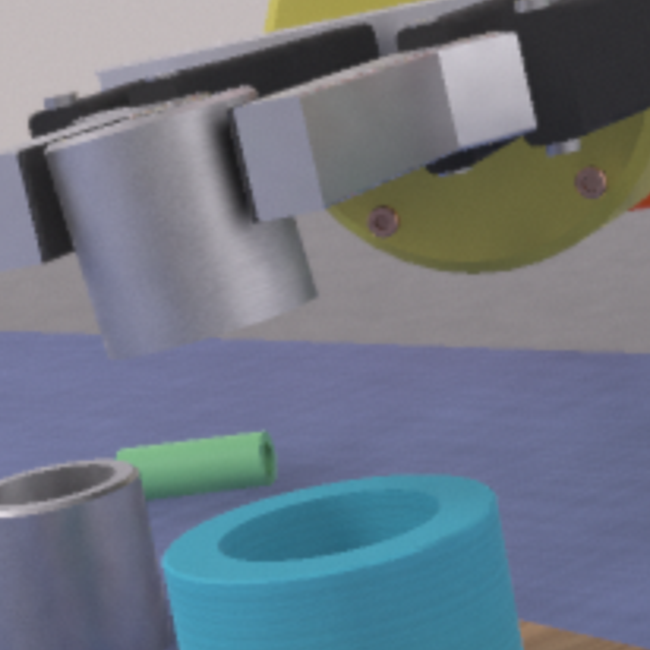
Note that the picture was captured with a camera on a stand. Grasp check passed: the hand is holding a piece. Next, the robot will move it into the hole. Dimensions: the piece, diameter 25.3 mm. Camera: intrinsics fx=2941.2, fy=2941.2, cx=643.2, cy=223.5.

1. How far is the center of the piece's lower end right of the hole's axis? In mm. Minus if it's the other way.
-9
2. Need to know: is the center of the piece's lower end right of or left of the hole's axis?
Left
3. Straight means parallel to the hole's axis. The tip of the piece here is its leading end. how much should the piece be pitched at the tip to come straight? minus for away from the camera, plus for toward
-6°
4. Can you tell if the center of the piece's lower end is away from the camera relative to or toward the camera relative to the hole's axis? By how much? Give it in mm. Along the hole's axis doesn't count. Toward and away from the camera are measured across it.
Away, 5 mm
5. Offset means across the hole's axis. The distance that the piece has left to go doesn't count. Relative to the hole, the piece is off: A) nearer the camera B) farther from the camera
B
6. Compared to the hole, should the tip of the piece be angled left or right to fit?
Left.
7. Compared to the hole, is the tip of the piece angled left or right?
Right.
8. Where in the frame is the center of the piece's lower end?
[213, 326]
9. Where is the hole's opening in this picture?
[329, 524]
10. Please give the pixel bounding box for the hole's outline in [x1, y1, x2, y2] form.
[218, 489, 441, 561]
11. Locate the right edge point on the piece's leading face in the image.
[317, 294]
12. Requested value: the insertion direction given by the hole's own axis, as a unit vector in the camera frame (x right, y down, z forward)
[0.16, 0.97, 0.18]
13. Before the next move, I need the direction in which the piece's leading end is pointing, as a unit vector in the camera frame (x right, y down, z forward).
[0.28, 0.96, 0.09]
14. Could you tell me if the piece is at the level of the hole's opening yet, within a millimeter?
No
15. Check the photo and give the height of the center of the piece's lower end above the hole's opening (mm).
25 mm
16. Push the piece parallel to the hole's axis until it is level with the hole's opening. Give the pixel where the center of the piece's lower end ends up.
[252, 529]
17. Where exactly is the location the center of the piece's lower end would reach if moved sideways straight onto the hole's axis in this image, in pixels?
[291, 319]
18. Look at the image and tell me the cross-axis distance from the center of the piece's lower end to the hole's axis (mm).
10 mm
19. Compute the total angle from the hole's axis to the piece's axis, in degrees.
8°
